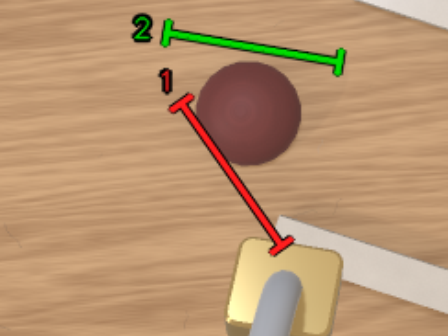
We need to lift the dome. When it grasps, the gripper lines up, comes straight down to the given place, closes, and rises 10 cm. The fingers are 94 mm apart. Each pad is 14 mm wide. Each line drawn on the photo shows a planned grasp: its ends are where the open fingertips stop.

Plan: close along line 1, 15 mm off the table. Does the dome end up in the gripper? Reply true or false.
false
